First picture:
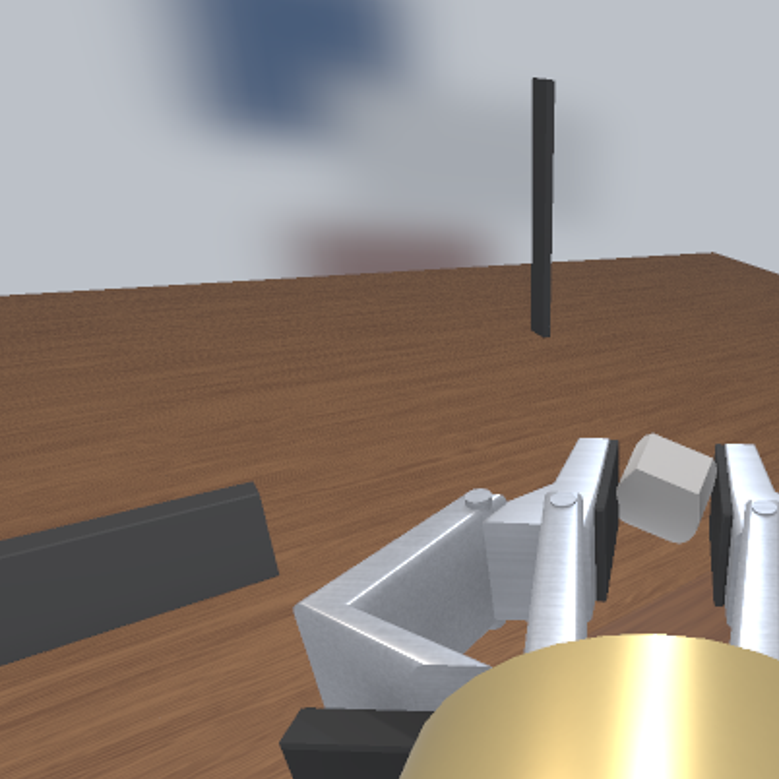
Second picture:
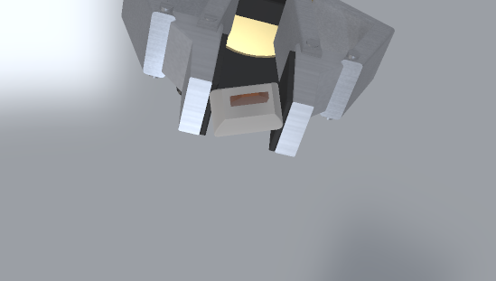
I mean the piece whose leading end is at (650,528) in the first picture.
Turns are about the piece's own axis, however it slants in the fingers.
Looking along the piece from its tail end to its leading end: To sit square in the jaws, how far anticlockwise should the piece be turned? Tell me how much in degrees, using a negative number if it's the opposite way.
20

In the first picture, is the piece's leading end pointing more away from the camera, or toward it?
away
